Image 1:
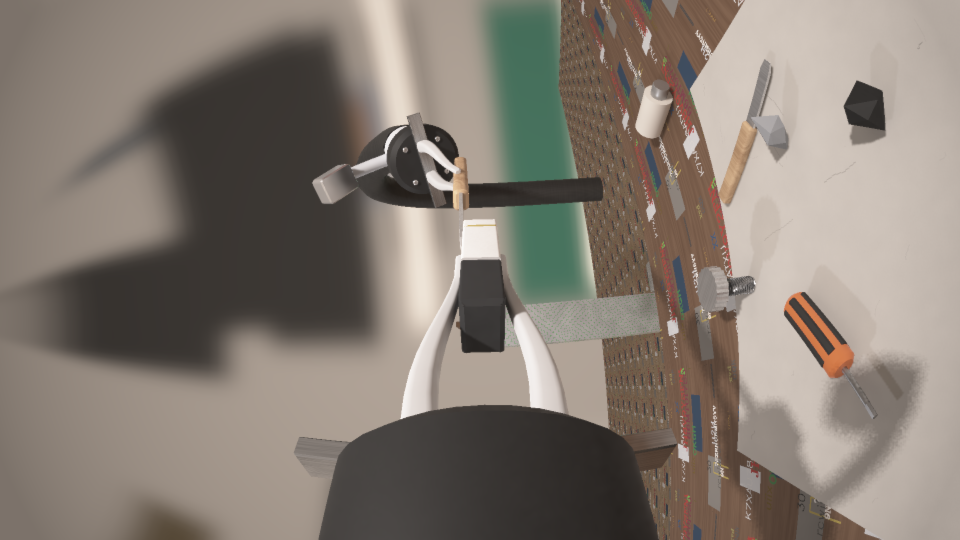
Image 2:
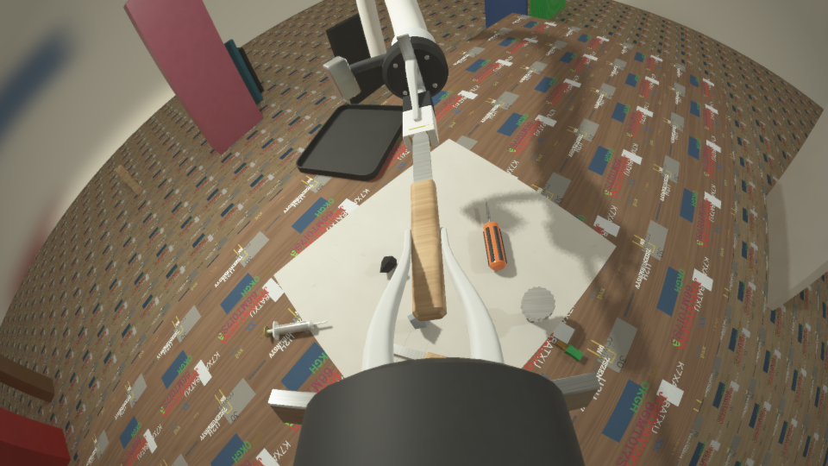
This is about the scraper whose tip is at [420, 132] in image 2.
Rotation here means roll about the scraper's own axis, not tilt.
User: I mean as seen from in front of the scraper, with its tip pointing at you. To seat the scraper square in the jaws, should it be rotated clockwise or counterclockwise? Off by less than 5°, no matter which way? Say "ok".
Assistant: counterclockwise

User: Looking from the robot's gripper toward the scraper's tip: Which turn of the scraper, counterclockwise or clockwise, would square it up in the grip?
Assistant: clockwise

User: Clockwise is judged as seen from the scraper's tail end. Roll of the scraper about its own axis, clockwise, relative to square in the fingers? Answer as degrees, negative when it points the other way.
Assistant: -12.0

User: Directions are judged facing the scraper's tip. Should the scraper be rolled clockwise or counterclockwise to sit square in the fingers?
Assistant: counterclockwise
